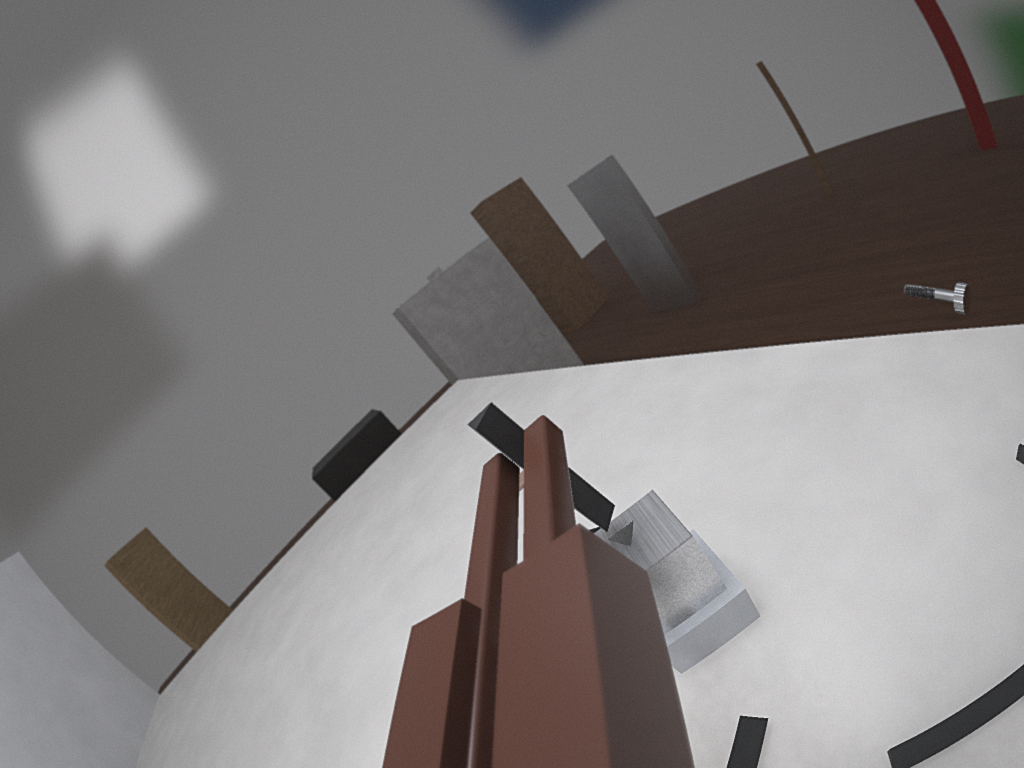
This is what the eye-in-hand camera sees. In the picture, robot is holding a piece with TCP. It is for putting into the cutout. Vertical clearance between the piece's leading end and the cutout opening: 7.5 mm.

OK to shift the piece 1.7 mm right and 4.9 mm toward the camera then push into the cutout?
No. Swing the piece's back end 9° right, pivoting on its tip. Twist it 13° counterclockwise, as seen from its back end. Then make that move, and slide it straight in.

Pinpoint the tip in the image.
[604, 519]

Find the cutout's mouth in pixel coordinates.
[623, 534]

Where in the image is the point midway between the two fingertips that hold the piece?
[522, 450]

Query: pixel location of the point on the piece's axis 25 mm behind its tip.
[558, 483]

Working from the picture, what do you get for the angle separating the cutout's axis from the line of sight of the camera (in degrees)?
47

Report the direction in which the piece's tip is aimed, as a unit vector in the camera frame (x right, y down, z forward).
[0.72, 0.63, 0.29]

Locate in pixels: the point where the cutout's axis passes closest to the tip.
[614, 523]

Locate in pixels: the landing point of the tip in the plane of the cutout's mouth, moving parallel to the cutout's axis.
[614, 531]

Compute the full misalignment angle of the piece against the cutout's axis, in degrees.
9
